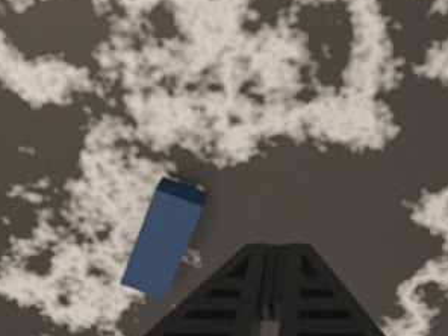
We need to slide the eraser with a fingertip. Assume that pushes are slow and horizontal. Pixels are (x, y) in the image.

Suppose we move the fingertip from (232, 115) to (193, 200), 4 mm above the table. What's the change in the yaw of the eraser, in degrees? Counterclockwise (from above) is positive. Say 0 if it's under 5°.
0
